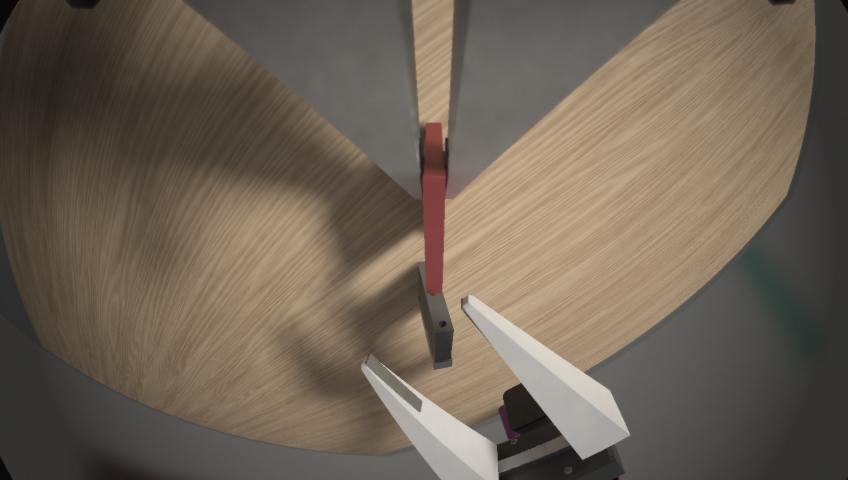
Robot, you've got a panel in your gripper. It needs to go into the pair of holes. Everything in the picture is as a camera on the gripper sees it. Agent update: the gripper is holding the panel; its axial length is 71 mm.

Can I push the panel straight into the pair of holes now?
No. Turn the panel 12 degrees anticlockwise, as seen from its tail end. Then slide it straight in.
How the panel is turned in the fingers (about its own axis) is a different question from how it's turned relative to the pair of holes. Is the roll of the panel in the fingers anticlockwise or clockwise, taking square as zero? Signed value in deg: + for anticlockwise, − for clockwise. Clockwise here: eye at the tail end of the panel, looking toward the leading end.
0
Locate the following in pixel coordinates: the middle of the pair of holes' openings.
x=434, y=293
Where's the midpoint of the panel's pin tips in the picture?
x=434, y=260
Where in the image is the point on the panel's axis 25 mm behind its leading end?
x=434, y=226
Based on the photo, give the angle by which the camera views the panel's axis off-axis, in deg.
44
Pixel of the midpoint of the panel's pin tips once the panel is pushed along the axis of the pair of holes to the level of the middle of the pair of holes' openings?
x=434, y=292
